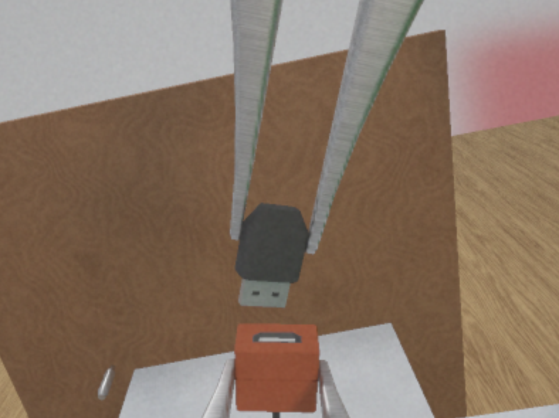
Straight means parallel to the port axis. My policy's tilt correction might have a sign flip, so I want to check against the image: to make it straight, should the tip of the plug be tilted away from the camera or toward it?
The tip should be tilted away from the camera.

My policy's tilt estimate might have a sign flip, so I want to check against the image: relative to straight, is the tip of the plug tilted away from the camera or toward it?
The tip is tilted toward the camera.

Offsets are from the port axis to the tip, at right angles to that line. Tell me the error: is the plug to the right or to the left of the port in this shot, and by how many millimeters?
To the left, 5.1 millimeters

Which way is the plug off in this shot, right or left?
It's off to the left.

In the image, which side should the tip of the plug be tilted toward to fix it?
Right

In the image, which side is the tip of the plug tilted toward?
Left

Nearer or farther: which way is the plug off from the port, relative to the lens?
Nearer

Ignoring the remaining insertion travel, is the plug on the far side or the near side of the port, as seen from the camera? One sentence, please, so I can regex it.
It is on the near side.

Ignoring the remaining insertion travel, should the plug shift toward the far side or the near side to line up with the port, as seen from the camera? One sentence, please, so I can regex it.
It should shift toward the far side.

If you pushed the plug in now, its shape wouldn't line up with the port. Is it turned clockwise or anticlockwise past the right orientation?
It's turned anticlockwise past it.
